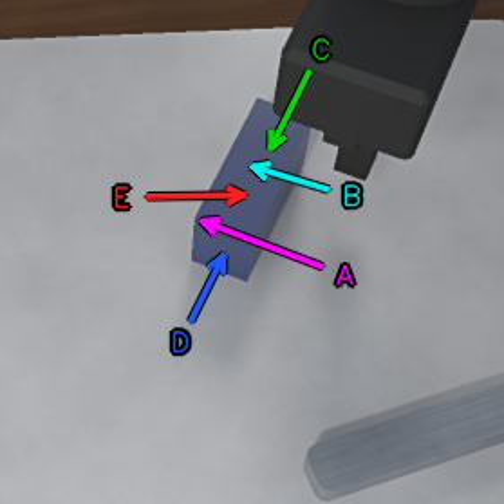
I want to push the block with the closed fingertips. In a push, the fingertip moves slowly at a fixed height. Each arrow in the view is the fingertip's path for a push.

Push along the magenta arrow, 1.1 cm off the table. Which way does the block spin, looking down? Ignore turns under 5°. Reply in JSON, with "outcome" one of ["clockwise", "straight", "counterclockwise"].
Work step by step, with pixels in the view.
The push goes from [321, 266] to [202, 221].
In the view, it goes mostly left.
The center of mass is at [252, 188]. Projected to the push's height, it's at [250, 197].
The push's line passes below the center of mass.
Pushing left, below the center of mass, turns it clockwise.
Answer: {"outcome": "clockwise"}
